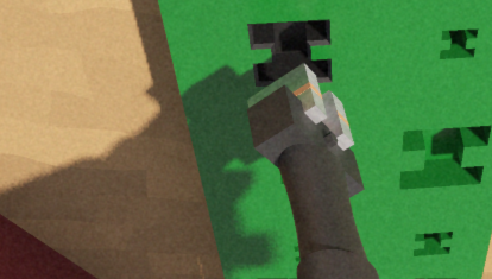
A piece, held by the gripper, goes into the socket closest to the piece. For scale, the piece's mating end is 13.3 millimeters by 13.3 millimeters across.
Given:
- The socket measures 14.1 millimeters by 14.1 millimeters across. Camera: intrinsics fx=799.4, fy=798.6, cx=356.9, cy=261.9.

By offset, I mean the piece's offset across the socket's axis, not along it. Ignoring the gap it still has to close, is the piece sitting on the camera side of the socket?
No
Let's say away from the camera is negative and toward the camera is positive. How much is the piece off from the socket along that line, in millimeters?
-4.5 mm
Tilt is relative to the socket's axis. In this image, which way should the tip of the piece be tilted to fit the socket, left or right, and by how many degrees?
Right, 7 degrees
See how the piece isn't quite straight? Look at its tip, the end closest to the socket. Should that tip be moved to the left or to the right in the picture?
Right
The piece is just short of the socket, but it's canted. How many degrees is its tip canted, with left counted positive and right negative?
+7°
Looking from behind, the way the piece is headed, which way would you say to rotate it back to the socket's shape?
Clockwise.
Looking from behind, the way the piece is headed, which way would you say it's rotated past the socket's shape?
Counterclockwise.
